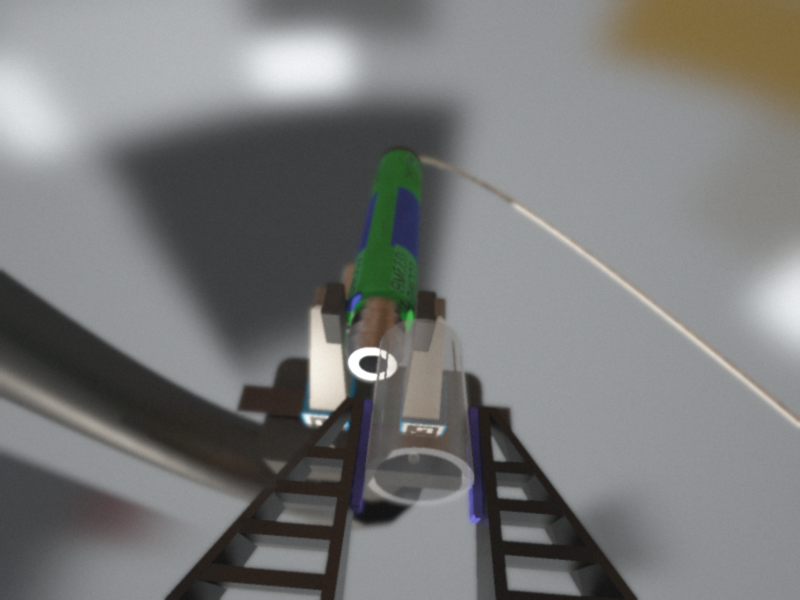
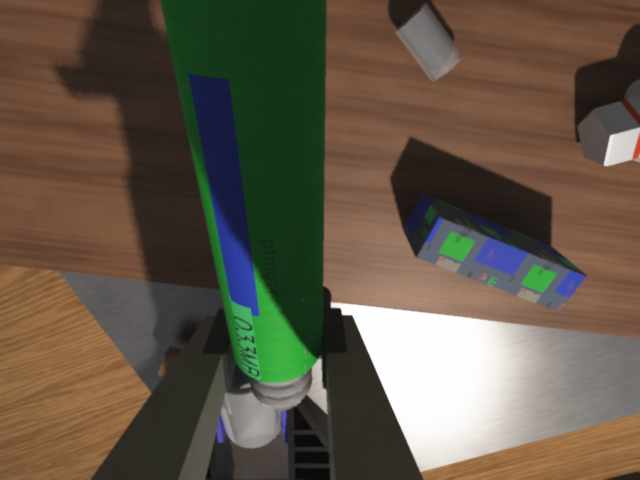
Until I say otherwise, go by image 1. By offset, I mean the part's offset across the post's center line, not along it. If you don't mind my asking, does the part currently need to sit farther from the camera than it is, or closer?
farther
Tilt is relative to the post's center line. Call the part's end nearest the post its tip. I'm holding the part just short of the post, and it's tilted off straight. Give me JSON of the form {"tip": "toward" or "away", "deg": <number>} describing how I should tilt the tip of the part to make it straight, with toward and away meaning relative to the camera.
{"tip": "toward", "deg": 2}
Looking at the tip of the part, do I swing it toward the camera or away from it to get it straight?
Toward
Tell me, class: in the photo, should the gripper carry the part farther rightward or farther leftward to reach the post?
It should carry it farther leftward.
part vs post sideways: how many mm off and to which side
11 mm, right
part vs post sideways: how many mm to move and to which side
11 mm, left
